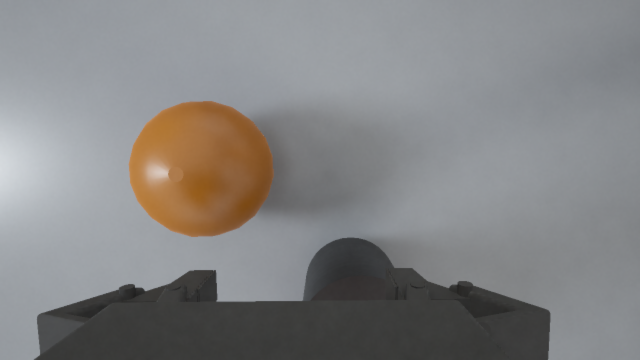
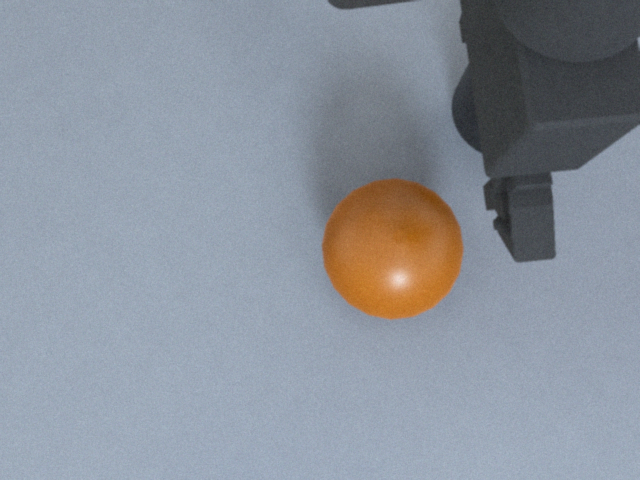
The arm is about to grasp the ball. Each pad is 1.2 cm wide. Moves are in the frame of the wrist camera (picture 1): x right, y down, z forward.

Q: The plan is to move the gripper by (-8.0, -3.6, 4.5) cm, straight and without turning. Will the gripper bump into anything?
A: Yes.

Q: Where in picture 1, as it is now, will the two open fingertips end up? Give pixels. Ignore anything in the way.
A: (92, 190) and (215, 188)

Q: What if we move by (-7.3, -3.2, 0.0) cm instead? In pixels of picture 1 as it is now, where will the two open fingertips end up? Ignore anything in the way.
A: (31, 203) and (197, 201)

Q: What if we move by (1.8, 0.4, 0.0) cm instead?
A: (261, 295) and (430, 294)

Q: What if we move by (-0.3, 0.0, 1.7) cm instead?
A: (222, 272) and (371, 270)
